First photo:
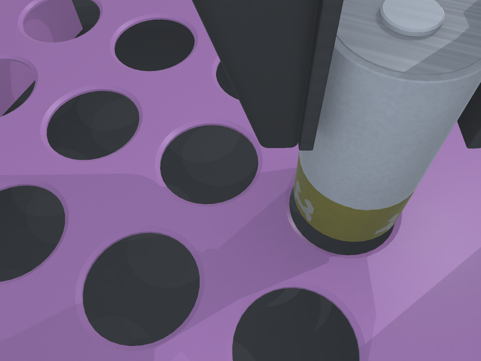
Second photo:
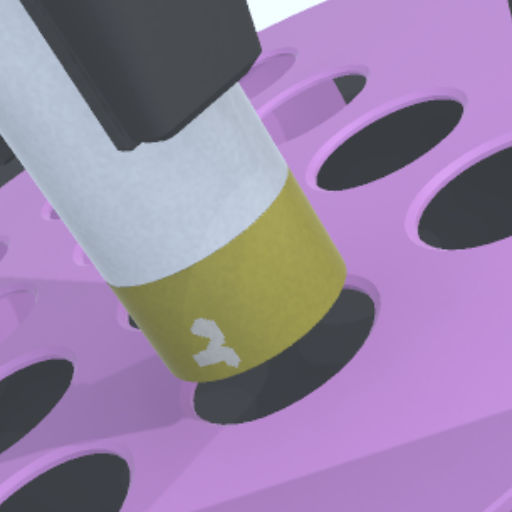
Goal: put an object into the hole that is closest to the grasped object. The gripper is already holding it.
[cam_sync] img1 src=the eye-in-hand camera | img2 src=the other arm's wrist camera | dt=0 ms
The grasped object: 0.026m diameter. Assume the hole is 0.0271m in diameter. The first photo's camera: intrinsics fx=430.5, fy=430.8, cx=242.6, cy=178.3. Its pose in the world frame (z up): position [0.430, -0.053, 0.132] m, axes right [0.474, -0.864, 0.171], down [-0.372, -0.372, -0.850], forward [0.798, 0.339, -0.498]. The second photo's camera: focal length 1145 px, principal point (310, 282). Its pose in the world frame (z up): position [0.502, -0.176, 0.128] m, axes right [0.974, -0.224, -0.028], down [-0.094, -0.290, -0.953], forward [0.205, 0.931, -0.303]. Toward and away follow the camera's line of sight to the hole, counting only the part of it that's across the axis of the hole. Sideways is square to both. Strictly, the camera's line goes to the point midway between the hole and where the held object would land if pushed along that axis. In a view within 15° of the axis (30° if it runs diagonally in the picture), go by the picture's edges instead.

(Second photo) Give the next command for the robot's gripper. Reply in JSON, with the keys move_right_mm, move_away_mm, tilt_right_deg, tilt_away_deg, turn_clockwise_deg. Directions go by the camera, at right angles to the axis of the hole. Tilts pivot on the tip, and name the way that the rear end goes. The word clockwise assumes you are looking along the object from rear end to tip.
{"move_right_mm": 0.1, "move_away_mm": 0.0, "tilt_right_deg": 0, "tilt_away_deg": 0, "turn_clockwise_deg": 0}

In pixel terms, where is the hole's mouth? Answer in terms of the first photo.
(342, 204)

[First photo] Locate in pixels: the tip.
(346, 193)

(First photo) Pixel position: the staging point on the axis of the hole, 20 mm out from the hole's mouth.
(359, 158)

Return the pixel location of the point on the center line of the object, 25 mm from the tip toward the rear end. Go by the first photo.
(370, 127)

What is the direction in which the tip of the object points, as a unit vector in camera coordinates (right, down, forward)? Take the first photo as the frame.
[0.02, 0.54, 0.84]

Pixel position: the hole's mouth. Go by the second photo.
(277, 345)

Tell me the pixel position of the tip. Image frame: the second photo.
(256, 314)

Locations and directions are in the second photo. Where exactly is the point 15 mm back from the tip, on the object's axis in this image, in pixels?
(195, 220)

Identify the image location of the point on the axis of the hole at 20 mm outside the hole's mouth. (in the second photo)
(198, 222)

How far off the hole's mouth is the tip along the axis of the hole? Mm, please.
5.4 mm

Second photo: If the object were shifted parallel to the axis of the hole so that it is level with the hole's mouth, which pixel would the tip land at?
(277, 346)

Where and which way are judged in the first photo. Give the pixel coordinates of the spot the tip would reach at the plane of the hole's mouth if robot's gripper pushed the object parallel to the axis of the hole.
(342, 204)

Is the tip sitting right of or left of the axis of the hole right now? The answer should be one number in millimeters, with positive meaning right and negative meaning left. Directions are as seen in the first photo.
0.0
